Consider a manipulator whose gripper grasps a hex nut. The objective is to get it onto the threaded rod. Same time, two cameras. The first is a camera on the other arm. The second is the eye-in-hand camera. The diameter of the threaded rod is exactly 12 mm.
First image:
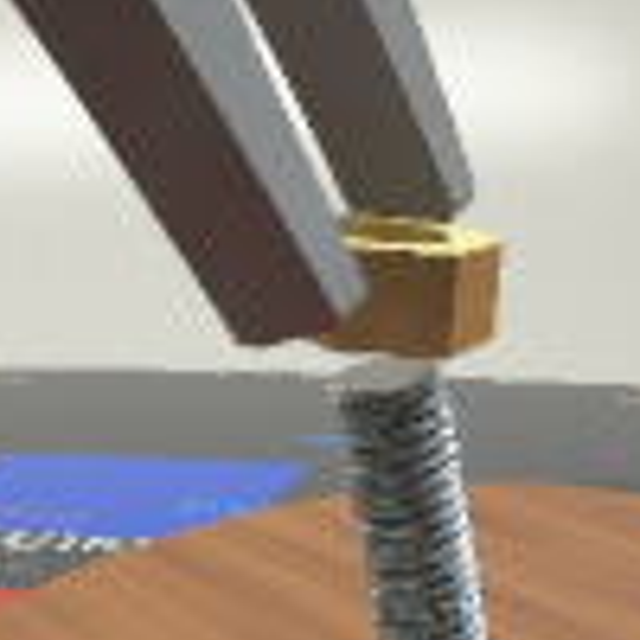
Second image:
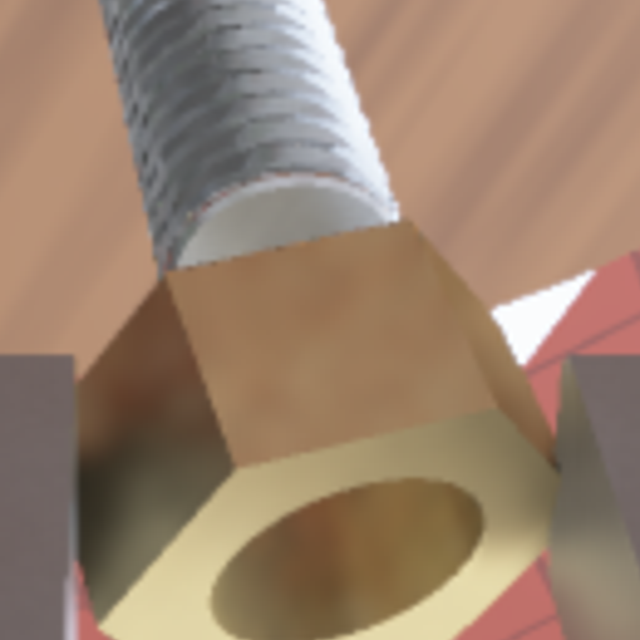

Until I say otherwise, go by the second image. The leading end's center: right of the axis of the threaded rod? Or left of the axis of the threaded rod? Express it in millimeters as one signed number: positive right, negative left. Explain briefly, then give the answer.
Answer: Leading end at (272, 371), threaded rod at (287, 277)
Gap along the axis ≈ 4.5 mm
Pushed straight on, it lands at (255, 306)
Its miss has a component of 38.8 px left
Scale that way ≈ 21.27 px/mm
Offset = 38.8 / 21.27 = 1.8 mm
Answer: -1.8
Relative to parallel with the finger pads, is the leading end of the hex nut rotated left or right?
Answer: Left
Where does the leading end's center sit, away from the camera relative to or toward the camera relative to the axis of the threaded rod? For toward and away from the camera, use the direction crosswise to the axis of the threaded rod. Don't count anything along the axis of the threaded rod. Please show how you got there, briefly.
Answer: The second image: leading end at (272, 371), threaded rod at (287, 277)
The first image: leading end at (382, 333), threaded rod at (383, 372)
Let g be the gap along the axis, d the offset away from the second image's camera, and s the offset to the right in the second image
s ≈ -1.8 mm
In the second image it looks 3.9 mm out along the axis: 0.67 g + 0.74 d + 0.01 s = 3.9
In the first image it looks 3.7 mm out along the axis: 0.96 g - 0.08 d + 0.26 s = 3.7
Solving: g = 4.4 mm, d = 1.3 mm
Answer: Away
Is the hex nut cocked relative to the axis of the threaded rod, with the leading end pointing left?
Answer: Yes
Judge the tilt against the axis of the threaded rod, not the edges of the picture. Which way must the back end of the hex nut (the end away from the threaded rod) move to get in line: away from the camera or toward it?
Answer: Toward it
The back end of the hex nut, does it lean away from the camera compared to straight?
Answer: Yes
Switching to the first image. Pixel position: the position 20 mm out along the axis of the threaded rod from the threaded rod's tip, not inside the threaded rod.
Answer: (345, 178)
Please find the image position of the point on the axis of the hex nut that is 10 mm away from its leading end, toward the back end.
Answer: (390, 234)
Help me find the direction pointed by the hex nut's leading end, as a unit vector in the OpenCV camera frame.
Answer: [-0.02, 0.91, 0.41]
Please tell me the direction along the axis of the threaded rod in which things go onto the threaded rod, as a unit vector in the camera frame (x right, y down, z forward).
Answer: [0.24, 0.89, 0.38]
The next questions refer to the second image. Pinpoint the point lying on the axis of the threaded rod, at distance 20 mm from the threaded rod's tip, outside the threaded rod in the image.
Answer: (383, 606)
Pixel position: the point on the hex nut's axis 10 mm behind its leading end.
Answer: (346, 561)
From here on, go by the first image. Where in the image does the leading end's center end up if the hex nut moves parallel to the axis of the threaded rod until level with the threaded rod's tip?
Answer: (391, 376)
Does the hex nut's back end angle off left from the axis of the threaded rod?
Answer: No
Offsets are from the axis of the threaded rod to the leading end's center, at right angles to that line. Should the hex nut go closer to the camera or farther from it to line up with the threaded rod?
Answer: Farther
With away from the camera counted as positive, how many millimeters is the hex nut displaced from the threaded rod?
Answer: -2.1 mm
